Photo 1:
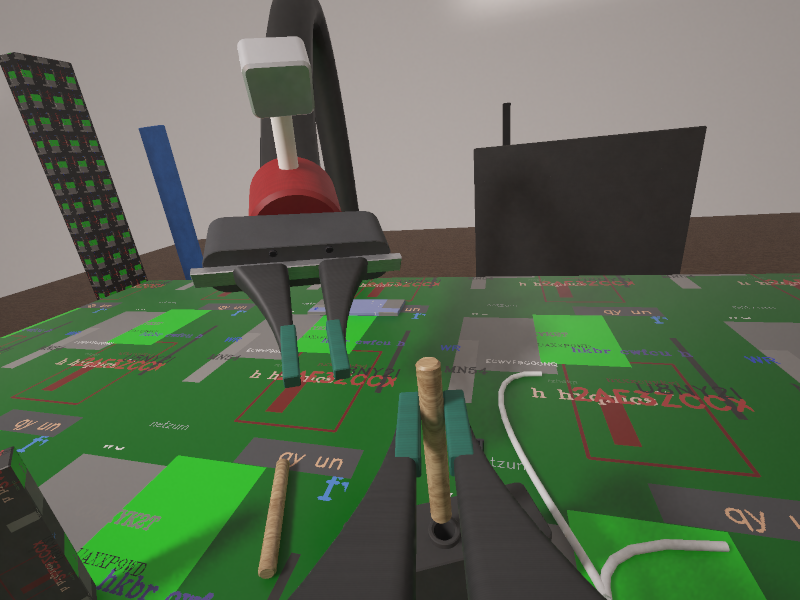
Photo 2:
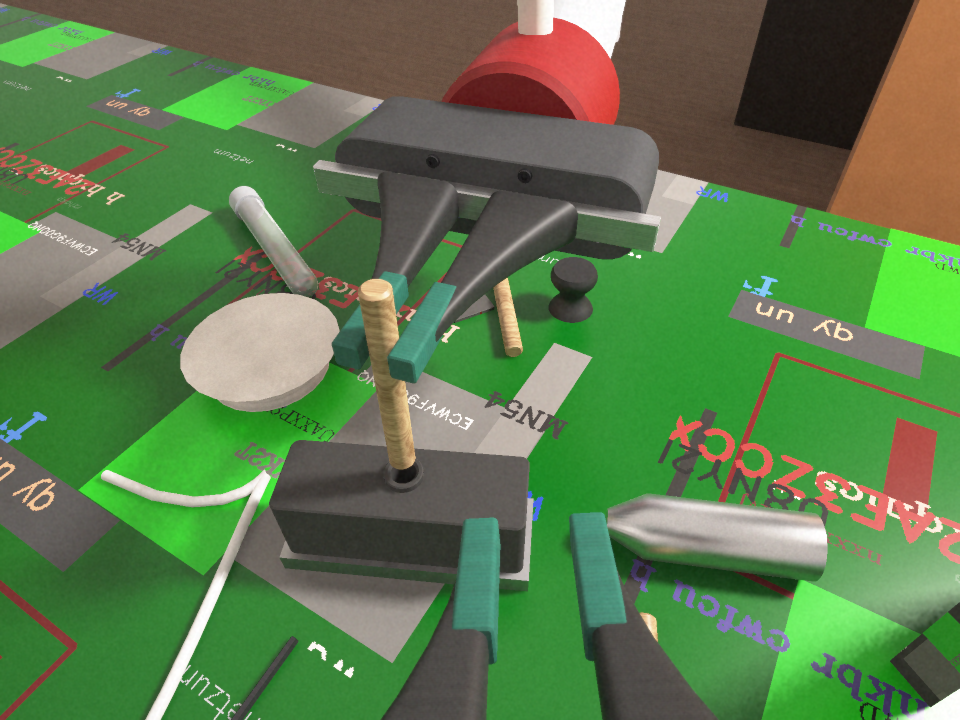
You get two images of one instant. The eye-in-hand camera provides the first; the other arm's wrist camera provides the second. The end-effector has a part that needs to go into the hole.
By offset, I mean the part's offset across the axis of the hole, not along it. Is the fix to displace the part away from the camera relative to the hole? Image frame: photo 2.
Yes
